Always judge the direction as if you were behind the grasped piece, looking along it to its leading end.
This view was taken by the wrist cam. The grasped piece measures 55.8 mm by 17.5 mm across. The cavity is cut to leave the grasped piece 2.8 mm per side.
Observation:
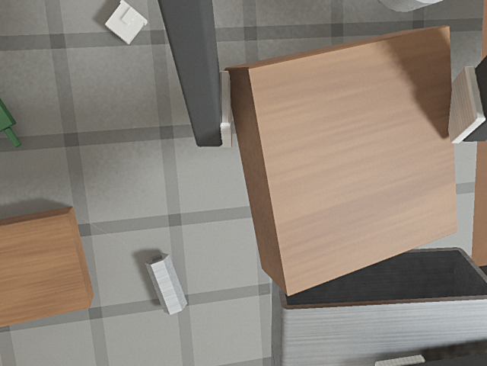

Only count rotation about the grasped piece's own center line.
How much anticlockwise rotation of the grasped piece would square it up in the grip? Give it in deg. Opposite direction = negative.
-20
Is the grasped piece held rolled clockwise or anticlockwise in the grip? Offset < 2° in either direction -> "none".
Anticlockwise
